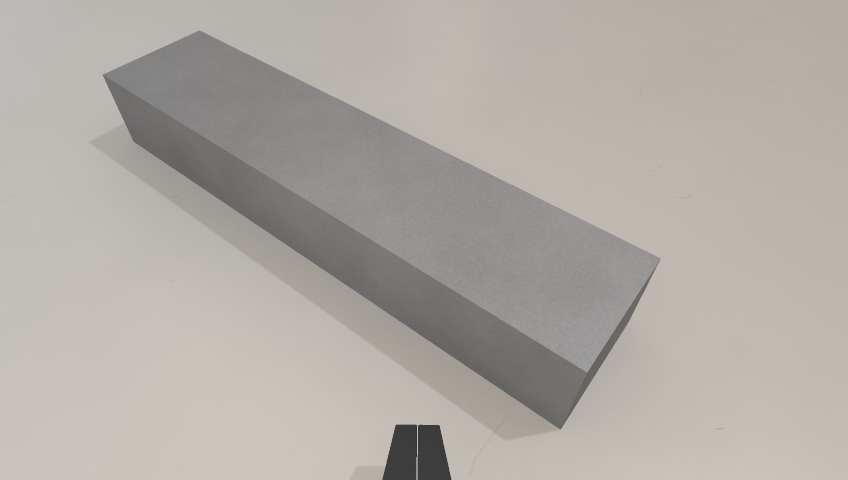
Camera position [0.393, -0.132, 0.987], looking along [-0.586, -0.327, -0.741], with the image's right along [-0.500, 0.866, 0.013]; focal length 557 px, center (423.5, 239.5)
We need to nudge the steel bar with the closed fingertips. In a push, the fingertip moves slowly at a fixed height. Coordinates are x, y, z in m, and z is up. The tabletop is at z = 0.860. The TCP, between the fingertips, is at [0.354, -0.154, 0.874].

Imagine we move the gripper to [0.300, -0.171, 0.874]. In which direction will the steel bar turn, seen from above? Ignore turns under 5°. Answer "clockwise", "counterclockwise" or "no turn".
counterclockwise

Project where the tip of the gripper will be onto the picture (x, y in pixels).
[466, 246]

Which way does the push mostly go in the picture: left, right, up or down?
up

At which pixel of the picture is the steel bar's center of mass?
[341, 187]
